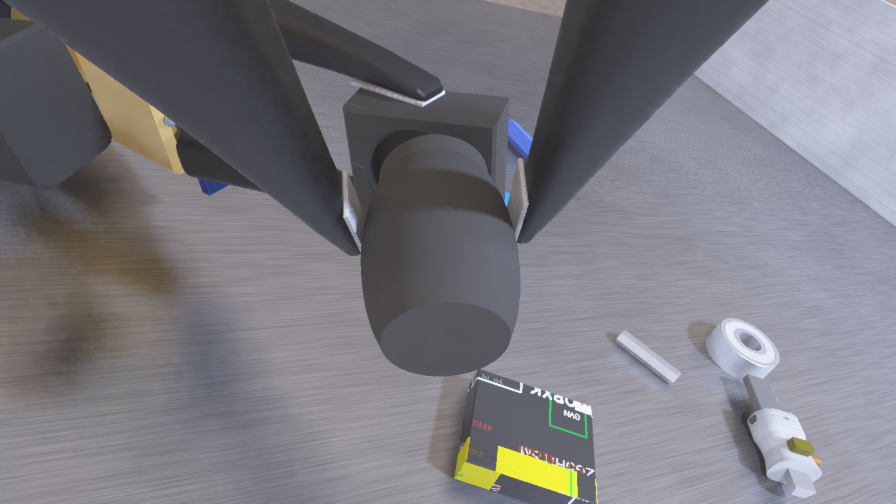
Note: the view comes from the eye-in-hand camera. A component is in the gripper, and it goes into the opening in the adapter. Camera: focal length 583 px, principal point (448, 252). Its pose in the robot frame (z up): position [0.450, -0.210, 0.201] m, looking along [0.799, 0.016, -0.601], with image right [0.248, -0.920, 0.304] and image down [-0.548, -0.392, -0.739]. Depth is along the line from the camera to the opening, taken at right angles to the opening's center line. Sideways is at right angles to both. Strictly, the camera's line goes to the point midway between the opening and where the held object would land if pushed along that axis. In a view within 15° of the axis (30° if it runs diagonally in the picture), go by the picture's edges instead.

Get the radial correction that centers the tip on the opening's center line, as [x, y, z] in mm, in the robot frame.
[0.9, 3.6, -9.9]
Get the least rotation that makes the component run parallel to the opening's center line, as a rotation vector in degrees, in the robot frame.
[2, 2, -21]
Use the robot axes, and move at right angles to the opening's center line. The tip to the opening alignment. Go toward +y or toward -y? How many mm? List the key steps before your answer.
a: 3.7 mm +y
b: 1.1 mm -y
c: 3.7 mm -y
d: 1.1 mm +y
Move to the right ≈ -1.8 mm, along [0.02, -0.98, -0.17]
Move away from the viewer ≈ 10.5 mm, along [0.09, 0.18, -0.98]
y: -1.8 × -0.98 + 10.5 × 0.18 = 3.7 mm
So: a
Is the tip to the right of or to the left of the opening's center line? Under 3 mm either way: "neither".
neither
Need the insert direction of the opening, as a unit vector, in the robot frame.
[1.00, 0.00, 0.09]
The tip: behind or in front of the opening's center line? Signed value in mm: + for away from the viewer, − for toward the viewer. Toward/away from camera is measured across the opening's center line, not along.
-10.5
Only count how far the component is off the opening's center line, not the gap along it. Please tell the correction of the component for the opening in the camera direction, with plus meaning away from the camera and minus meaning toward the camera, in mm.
+10.5 mm
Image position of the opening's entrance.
(417, 180)
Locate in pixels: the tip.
(433, 166)
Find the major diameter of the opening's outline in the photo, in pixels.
104 px
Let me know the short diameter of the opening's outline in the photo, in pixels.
82 px
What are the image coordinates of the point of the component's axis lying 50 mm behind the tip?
(444, 330)
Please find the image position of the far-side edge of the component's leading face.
(417, 193)
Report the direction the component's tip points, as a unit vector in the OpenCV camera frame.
[-0.06, -0.74, 0.67]
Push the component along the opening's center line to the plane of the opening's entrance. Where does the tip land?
(439, 156)
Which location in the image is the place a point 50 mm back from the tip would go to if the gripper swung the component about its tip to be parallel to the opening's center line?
(354, 301)
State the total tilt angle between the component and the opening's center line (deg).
21°
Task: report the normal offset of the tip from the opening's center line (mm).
10.6 mm
